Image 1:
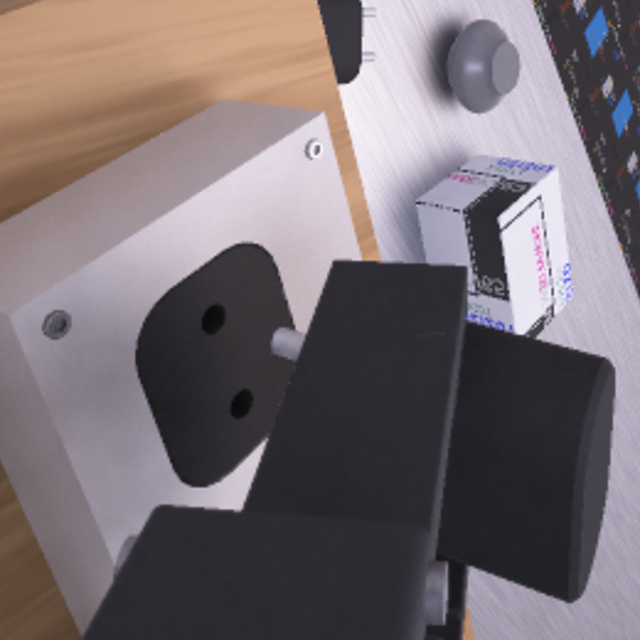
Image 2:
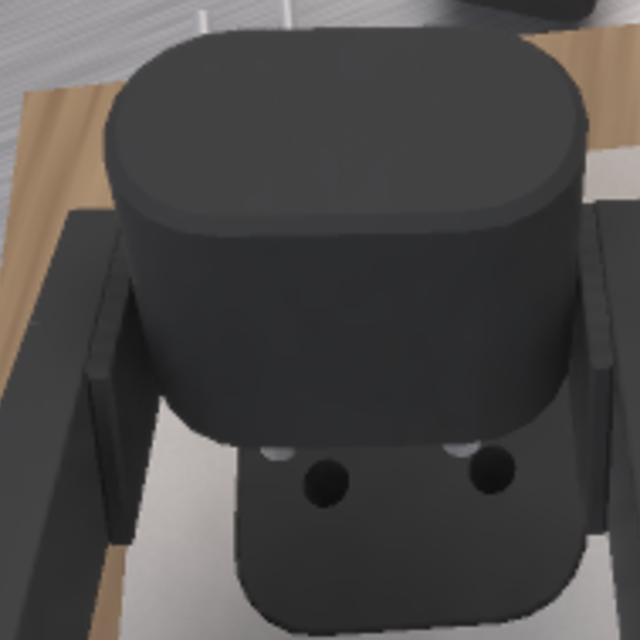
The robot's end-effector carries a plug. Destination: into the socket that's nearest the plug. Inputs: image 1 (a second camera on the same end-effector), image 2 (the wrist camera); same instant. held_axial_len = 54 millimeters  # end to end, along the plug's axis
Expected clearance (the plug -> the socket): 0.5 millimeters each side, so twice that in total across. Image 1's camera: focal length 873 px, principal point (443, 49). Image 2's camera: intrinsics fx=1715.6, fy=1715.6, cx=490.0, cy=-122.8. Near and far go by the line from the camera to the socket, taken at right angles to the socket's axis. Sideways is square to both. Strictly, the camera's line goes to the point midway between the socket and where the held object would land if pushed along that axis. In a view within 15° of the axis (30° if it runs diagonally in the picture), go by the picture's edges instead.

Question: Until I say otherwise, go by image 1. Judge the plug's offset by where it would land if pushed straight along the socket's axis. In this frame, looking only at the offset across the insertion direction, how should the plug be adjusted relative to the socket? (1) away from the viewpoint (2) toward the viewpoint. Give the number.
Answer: 1
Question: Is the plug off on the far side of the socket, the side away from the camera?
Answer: No
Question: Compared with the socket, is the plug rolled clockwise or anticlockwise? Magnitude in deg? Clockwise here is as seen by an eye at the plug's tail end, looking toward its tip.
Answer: 1° anticlockwise
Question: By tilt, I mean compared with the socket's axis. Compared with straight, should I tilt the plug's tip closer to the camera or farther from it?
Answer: Farther from the camera.
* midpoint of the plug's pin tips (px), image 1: (282, 382)
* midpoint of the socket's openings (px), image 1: (228, 362)
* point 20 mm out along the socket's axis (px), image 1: (306, 394)
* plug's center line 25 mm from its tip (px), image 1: (416, 425)
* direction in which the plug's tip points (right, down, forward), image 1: [-0.92, -0.14, 0.36]
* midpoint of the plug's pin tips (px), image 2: (370, 441)
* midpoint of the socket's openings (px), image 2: (408, 476)
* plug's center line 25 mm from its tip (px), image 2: (361, 310)
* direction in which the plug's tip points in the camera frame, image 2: [-0.01, 0.73, 0.69]
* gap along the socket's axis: 14.7 mm
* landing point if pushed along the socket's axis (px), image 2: (400, 479)
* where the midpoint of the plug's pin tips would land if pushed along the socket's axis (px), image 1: (225, 359)
